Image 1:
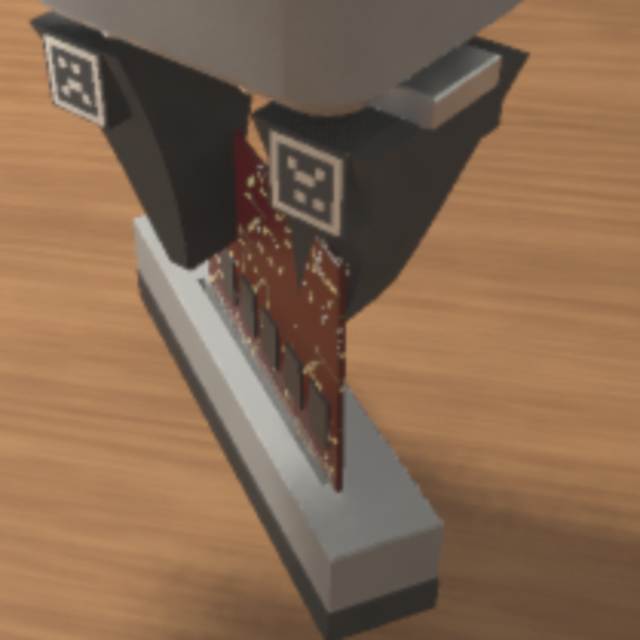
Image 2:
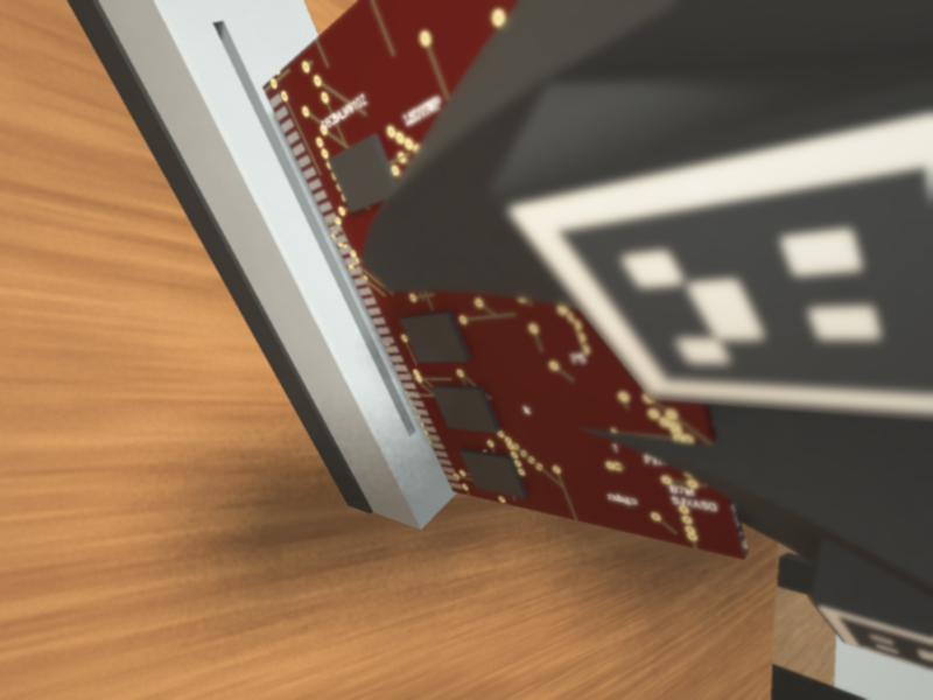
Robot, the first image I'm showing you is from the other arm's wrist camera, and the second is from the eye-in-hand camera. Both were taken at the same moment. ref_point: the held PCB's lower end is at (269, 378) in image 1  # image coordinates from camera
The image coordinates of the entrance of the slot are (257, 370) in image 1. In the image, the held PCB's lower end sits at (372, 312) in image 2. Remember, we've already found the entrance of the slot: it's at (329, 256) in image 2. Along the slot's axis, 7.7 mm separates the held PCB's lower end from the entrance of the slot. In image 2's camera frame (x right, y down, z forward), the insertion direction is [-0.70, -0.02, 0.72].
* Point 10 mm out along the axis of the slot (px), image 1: (256, 341)
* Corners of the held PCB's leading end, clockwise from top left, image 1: (212, 291), (218, 290), (339, 486), (332, 488)
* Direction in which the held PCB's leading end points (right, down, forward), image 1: [0.09, 0.75, 0.65]
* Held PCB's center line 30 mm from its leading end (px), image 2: (484, 297)
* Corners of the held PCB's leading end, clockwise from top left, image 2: (267, 99), (275, 97), (454, 479), (449, 484)
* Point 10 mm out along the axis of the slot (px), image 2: (358, 250)
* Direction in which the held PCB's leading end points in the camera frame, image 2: [-0.68, 0.02, 0.73]
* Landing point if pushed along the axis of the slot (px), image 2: (349, 314)
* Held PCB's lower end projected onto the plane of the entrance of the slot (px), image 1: (269, 401)

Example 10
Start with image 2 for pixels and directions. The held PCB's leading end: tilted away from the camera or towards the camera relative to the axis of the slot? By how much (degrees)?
Away, 1 degree

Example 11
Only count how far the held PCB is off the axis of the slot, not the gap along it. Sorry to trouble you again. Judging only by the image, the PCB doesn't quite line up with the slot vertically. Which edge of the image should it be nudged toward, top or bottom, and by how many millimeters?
Top, 11 mm

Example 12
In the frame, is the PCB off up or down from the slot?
down

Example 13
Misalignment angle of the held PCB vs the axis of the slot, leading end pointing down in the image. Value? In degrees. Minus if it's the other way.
+3

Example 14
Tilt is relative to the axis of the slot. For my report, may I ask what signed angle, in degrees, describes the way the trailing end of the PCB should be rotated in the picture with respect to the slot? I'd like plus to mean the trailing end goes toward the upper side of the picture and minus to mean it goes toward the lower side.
-3°

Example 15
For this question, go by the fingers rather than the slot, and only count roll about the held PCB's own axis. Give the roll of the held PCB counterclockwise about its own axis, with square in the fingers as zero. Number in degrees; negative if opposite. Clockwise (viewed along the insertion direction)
-28

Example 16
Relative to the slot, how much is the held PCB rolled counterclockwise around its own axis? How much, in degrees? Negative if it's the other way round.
-1

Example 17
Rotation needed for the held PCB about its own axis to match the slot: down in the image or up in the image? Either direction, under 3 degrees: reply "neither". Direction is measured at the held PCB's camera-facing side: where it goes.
neither

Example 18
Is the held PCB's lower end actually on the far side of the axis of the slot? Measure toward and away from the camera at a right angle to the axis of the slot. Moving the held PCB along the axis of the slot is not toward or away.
Yes

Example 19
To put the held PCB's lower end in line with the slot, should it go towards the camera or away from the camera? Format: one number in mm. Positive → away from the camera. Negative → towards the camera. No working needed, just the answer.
-2

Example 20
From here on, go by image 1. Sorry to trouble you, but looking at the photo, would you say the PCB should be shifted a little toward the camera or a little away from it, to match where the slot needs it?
away
